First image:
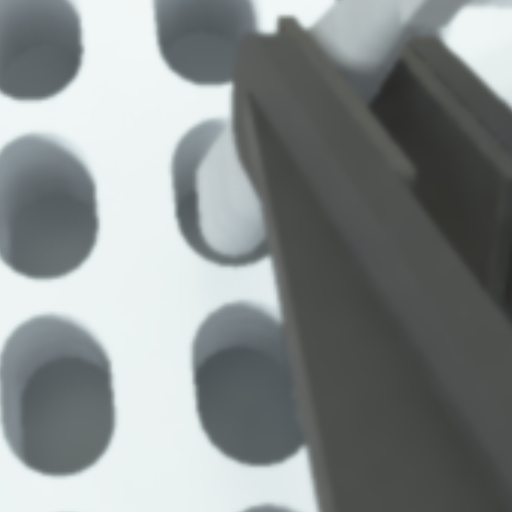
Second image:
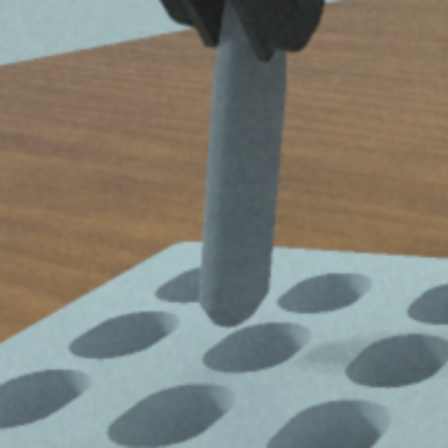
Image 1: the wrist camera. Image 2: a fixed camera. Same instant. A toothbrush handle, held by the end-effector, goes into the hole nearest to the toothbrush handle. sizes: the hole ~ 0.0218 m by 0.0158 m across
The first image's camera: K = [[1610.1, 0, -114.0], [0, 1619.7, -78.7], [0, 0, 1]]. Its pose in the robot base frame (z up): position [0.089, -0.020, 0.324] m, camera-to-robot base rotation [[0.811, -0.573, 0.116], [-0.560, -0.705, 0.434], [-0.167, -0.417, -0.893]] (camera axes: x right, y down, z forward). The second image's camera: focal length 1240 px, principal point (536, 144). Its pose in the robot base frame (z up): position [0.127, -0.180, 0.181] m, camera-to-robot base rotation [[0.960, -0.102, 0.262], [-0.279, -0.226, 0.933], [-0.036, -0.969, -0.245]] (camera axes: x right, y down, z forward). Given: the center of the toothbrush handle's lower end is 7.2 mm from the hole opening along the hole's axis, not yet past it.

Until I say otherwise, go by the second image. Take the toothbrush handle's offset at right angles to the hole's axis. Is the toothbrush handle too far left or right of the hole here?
left

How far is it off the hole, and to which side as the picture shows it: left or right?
3.7 mm to the left

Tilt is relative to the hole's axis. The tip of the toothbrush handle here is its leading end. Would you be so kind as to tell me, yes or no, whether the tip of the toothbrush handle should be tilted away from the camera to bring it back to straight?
No

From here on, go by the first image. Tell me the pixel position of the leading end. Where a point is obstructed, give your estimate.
(223, 210)

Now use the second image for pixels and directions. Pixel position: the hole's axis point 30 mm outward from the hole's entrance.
(242, 179)

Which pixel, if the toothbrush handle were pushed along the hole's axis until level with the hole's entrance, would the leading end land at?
(237, 356)

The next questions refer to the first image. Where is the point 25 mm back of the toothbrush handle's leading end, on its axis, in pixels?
(266, 156)

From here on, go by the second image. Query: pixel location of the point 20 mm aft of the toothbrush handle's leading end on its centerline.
(241, 206)

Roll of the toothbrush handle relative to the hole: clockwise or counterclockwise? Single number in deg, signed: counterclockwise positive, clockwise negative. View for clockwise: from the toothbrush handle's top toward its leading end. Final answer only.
-2

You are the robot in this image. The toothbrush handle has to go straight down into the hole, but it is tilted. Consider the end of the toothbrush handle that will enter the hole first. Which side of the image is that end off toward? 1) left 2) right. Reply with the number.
1

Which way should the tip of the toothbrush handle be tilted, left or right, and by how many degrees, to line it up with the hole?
Right, 9 degrees

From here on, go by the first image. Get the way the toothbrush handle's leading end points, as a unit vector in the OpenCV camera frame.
[-0.02, 0.42, 0.91]

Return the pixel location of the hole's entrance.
(229, 190)

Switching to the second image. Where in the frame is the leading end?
(233, 316)

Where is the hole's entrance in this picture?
(258, 346)

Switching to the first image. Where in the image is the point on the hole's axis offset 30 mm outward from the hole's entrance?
(234, 125)

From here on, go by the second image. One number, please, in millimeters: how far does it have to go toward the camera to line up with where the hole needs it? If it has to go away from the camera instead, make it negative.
-3.2 mm

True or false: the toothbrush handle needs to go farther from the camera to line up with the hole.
True

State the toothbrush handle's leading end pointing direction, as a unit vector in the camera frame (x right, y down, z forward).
[-0.14, 0.94, 0.30]

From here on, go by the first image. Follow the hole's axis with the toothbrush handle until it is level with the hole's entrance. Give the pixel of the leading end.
(222, 223)

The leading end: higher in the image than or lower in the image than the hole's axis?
lower

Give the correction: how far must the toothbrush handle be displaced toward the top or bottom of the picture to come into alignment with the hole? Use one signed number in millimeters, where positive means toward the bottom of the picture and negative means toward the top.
-4.7 mm
